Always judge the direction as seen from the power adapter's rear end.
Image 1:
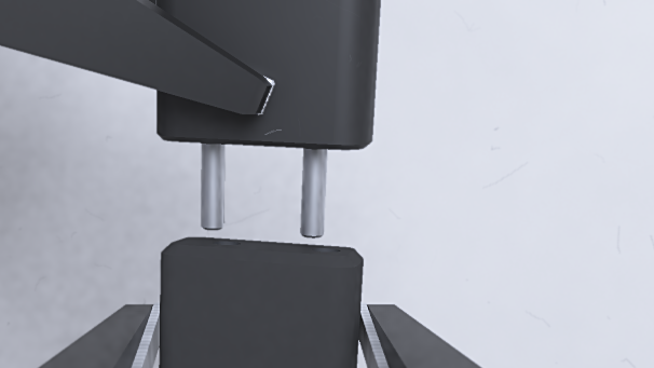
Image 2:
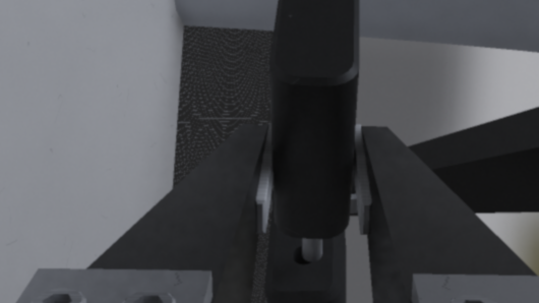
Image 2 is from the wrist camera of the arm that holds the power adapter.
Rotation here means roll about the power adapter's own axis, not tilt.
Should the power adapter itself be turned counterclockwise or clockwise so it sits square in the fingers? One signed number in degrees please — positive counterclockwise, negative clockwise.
2
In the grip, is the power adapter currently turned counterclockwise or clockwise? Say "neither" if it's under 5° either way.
neither
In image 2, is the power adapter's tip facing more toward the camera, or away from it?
Away
